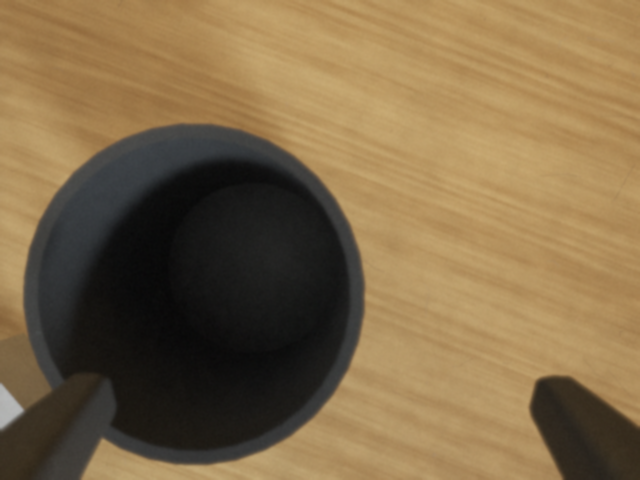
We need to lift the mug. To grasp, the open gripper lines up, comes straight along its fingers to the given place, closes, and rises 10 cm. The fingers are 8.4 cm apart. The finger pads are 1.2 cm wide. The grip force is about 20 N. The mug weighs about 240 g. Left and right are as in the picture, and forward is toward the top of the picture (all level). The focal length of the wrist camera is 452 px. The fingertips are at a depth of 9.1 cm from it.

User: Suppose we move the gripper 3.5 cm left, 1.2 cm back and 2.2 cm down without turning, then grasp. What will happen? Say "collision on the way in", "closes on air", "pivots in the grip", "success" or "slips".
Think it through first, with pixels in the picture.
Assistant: Open fingertips: (15, 409) and (350, 410)
Their height above the table: 8.9 cm
Way in: clear.
The fingers overlap it by 0.9 cm from their tips.
They meet a corner or a slope.
That's too steep for friction to hold.
Answer: slips
